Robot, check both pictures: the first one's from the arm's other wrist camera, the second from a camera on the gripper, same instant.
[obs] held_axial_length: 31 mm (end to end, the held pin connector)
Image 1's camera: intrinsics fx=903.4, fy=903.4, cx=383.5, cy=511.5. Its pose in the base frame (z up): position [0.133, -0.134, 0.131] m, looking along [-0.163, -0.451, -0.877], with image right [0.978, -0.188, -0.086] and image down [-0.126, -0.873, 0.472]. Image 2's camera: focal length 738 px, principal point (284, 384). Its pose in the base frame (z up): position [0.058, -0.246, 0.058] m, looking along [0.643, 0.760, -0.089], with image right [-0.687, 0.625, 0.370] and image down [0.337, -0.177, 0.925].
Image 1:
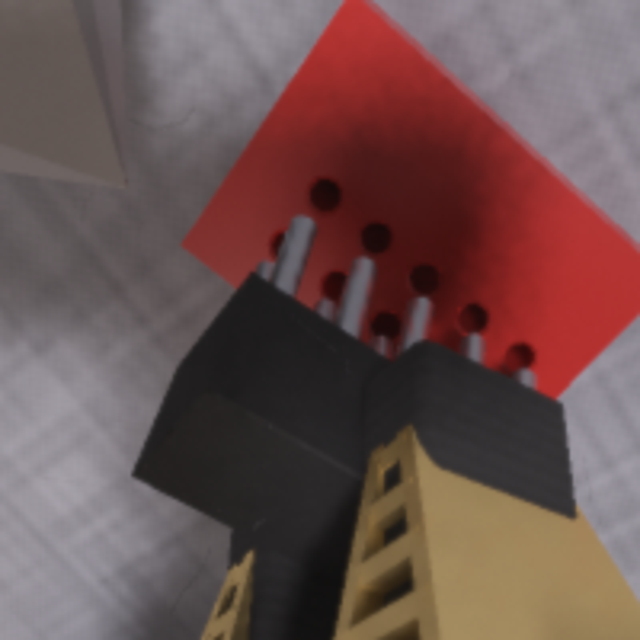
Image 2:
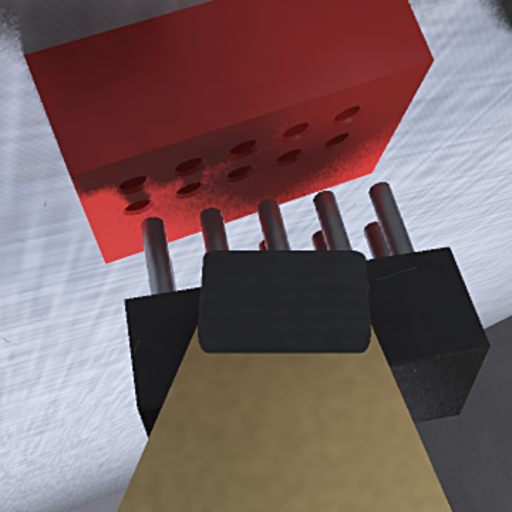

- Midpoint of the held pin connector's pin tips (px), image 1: (400, 327)
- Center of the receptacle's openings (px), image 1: (405, 304)
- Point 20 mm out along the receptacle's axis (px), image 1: (393, 353)
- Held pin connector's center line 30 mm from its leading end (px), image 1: (353, 531)
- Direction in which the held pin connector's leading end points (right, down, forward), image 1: [0.17, -0.79, 0.59]
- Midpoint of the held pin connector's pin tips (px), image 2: (268, 226)
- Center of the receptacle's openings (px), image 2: (242, 162)
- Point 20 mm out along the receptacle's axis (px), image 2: (293, 288)
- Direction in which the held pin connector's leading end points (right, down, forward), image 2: [-0.20, -0.85, 0.49]
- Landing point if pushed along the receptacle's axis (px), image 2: (242, 162)
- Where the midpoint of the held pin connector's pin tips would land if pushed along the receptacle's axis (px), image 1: (405, 303)

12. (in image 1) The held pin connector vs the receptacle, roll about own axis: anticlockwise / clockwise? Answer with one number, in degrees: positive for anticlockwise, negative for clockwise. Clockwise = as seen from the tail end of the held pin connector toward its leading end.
0

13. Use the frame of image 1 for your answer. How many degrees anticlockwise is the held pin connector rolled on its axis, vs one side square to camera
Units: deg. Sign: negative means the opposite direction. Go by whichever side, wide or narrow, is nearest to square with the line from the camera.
-26

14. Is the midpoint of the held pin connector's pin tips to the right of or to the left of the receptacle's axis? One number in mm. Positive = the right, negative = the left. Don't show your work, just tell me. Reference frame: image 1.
0

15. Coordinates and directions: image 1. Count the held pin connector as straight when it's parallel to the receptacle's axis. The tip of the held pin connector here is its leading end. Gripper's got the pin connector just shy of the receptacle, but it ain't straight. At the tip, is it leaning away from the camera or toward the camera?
Toward

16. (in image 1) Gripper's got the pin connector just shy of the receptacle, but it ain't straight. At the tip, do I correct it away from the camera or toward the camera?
Away

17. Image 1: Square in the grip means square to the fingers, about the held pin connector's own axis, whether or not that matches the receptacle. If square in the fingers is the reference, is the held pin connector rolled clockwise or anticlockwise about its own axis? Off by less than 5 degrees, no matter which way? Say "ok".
ok

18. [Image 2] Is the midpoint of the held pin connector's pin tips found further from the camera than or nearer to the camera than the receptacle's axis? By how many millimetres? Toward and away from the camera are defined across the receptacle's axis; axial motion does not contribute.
0 mm

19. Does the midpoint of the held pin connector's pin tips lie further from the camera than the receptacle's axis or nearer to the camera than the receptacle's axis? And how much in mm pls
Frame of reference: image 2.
0 mm
